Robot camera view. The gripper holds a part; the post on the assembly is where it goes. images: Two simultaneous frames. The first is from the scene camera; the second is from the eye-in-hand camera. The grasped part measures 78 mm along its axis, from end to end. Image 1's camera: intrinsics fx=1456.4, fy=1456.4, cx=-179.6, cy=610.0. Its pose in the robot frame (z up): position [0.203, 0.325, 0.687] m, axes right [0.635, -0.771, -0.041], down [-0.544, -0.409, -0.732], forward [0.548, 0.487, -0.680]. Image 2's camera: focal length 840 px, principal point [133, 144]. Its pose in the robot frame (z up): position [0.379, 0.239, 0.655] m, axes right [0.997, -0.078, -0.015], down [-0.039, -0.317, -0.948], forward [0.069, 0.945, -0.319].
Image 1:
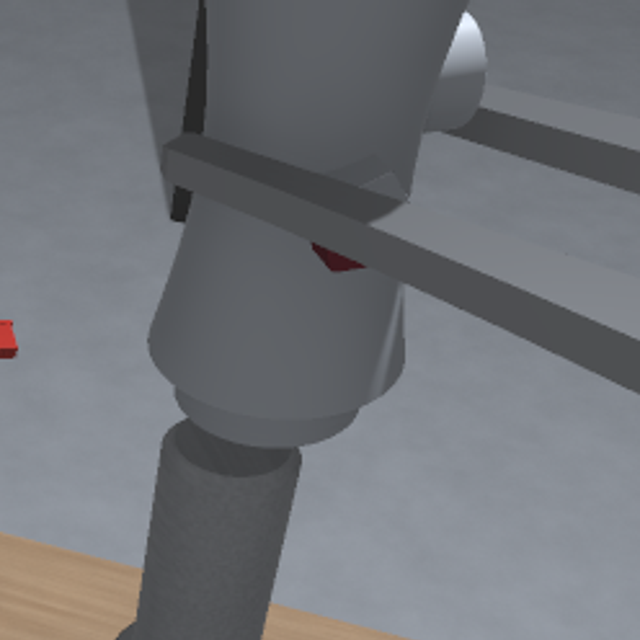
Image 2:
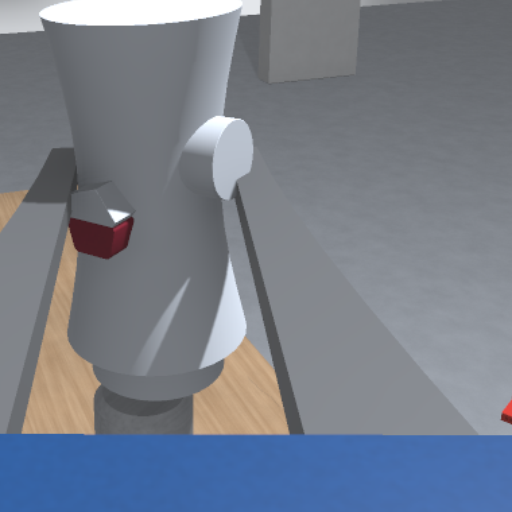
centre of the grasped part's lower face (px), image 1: [265, 393]
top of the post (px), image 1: [232, 442]
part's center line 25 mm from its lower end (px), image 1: [289, 255]
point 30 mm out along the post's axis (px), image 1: [263, 280]
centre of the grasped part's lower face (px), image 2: [158, 362]
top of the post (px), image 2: [143, 390]
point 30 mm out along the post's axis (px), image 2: [141, 271]
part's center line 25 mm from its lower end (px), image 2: [153, 259]
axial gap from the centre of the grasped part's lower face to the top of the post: 8.9 mm
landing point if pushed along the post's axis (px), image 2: [158, 396]
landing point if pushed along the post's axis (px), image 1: [256, 439]
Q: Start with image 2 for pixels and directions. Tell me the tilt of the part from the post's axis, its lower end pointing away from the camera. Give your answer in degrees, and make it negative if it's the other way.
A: 0
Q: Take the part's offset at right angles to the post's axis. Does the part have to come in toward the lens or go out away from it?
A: out
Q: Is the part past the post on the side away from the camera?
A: No
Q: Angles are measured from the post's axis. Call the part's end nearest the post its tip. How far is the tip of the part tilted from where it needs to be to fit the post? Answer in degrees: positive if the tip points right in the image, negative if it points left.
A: +2°
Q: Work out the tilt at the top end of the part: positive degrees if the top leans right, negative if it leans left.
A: -2°
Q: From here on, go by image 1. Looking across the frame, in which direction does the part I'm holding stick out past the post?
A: To the right.
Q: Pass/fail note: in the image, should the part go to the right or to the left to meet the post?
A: To the left
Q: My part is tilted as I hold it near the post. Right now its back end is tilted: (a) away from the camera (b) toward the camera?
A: b
